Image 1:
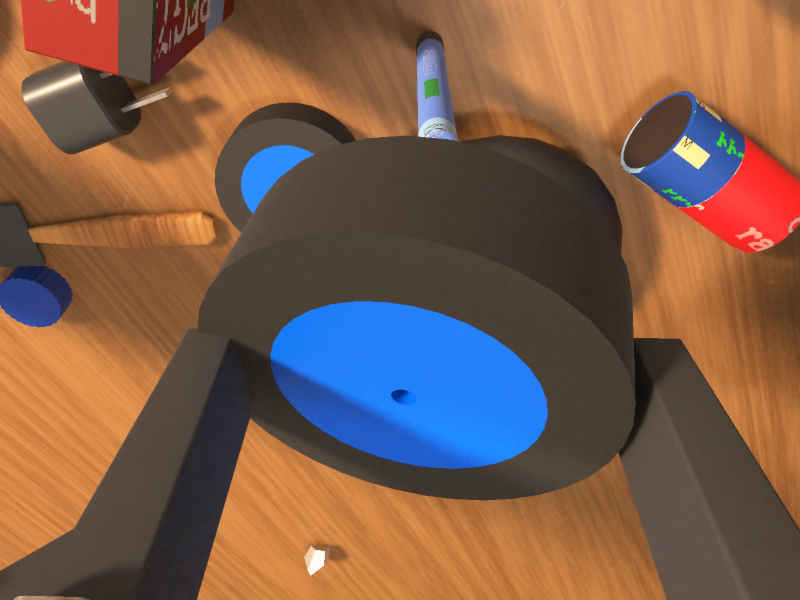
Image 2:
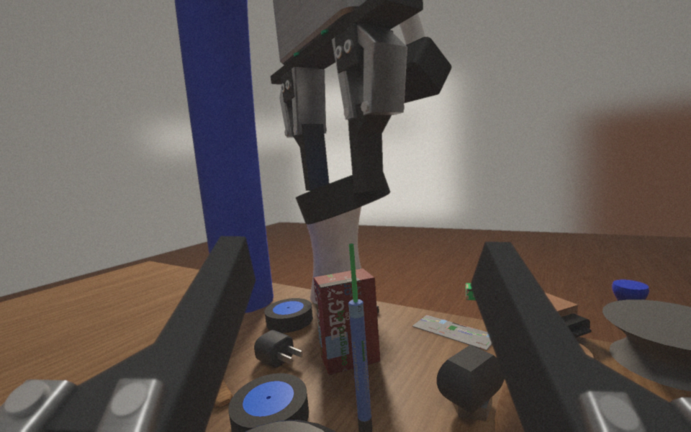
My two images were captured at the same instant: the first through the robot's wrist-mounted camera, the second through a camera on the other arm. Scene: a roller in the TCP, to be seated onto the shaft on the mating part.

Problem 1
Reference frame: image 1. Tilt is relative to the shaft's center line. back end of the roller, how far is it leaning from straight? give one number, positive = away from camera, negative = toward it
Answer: +10°

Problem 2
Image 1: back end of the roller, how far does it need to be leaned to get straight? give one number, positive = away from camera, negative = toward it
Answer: -10°

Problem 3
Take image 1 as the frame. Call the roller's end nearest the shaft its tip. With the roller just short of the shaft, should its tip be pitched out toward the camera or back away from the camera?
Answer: Back away from the camera

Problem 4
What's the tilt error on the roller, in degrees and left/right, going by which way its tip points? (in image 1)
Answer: 13° right

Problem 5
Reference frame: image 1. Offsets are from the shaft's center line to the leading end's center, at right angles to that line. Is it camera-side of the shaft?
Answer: Yes.

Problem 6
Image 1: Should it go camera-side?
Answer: No.

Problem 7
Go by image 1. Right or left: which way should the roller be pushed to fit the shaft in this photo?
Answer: It should be pushed to the right.
